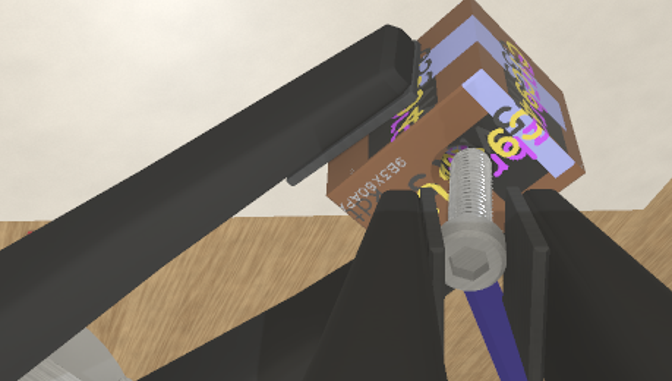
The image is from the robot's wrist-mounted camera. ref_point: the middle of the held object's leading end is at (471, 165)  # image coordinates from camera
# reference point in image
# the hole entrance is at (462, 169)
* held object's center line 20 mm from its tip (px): (469, 243)
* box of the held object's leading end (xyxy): [451, 147, 491, 182]
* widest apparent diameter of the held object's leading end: 40 px
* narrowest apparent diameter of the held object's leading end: 35 px
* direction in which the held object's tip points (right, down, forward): [0.06, -0.57, 0.82]
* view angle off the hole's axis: 33°
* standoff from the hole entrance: 0.001 m
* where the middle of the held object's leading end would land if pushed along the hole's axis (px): (470, 162)
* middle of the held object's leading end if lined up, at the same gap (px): (462, 172)
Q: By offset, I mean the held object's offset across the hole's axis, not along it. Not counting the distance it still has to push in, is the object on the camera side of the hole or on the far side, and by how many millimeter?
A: On the camera side, 1 mm.
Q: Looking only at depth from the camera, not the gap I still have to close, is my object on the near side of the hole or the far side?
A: It's on the near side.
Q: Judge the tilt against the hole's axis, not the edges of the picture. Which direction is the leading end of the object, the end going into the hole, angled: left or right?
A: right
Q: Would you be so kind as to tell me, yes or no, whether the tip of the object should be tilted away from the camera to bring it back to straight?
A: No
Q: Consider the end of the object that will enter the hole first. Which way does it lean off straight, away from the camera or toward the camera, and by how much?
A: Away from the camera, 3°
